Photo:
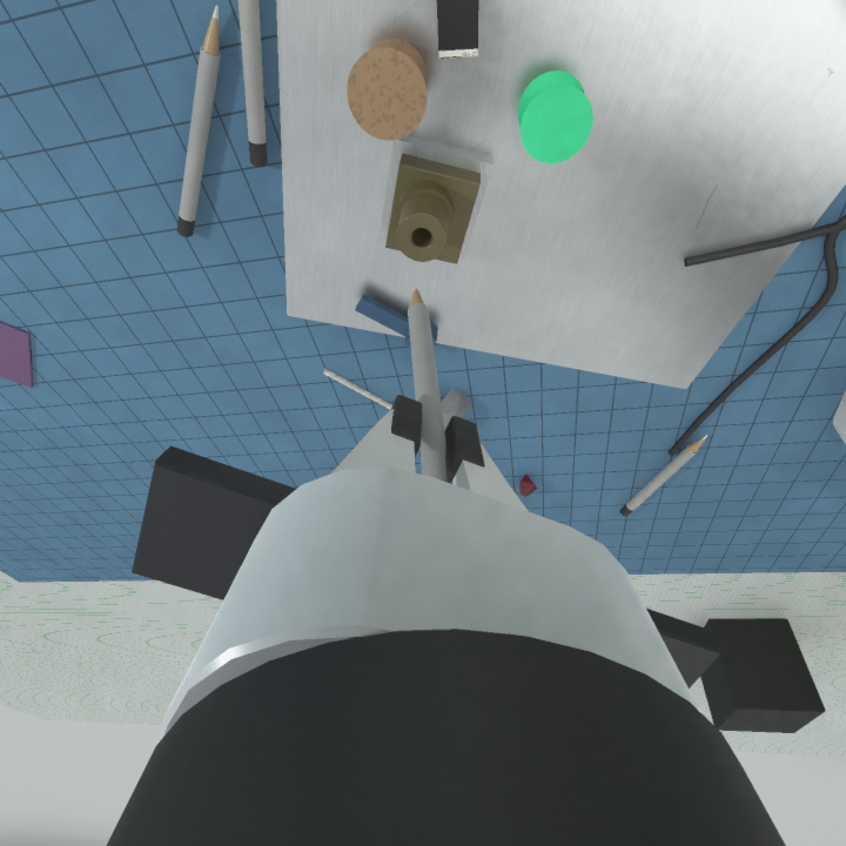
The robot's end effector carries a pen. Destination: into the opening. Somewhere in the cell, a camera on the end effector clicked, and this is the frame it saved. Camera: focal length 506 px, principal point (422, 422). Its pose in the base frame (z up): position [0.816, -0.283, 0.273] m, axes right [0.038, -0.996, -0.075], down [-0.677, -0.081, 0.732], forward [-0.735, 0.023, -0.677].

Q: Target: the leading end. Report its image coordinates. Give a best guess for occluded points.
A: (415, 285)
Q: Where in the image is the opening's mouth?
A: (421, 238)
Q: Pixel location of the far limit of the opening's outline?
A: (420, 248)
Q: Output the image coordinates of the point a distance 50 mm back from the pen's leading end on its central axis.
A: (424, 366)
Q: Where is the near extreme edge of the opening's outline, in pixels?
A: (423, 229)
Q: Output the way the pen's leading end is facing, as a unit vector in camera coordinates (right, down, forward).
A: [-0.07, -0.76, 0.65]
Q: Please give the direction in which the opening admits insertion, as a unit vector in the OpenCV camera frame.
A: [0.08, -0.73, 0.68]
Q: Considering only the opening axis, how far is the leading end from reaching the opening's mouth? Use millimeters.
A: 30.6 mm
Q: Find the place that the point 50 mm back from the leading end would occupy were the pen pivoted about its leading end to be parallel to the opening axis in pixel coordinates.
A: (403, 362)
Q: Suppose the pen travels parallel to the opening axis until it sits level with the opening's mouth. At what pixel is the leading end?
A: (420, 249)
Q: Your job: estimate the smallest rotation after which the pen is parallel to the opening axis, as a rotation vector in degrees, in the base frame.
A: [-9, 2, 0]
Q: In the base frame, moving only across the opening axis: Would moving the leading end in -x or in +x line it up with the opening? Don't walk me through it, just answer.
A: +x
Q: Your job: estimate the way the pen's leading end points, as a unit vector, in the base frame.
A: [0.03, 0.15, -0.99]
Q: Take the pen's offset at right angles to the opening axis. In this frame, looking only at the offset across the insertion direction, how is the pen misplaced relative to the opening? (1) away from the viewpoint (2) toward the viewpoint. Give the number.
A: 1
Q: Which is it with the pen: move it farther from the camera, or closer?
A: Move it closer to the camera, 5.4 mm.
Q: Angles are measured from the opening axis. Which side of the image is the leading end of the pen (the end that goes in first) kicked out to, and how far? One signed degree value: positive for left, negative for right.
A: 9°
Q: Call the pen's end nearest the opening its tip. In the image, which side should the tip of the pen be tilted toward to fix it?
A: Right
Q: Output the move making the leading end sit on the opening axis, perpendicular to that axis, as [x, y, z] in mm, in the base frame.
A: [5.4, -0.2, 0.0]
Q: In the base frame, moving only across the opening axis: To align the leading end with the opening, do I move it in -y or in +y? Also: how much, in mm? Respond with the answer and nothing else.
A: -y, 0.2 mm
